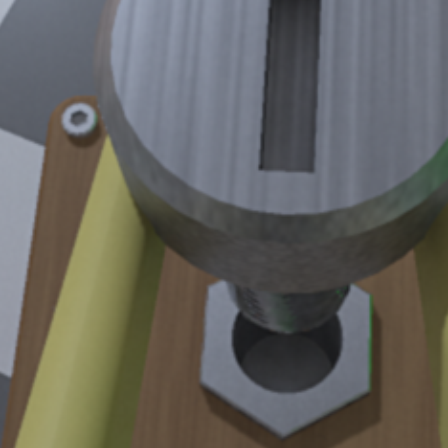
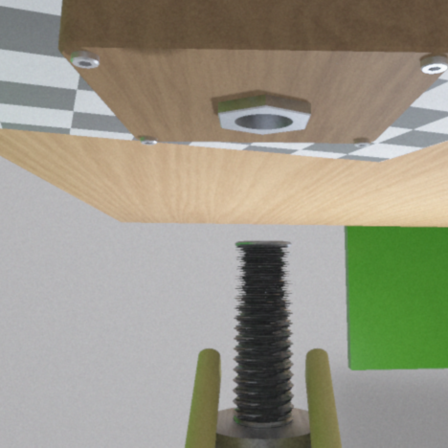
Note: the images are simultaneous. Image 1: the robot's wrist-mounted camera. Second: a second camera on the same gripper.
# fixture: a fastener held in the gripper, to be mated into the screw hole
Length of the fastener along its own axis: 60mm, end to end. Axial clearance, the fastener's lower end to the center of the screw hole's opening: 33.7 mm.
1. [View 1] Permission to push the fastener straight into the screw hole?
Yes. It's lined up and straight, so slide it straight in.
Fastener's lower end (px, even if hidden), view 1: [289, 271]
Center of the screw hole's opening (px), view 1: [287, 337]
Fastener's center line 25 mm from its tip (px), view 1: [290, 201]
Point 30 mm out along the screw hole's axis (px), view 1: [288, 280]
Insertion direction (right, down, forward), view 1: [-0.02, 0.41, 0.91]
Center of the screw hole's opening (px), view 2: [263, 122]
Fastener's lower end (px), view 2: [263, 241]
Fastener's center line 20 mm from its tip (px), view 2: [263, 318]
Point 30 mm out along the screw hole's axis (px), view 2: [263, 228]
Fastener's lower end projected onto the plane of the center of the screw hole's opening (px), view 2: [263, 122]
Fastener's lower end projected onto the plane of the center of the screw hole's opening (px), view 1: [287, 337]
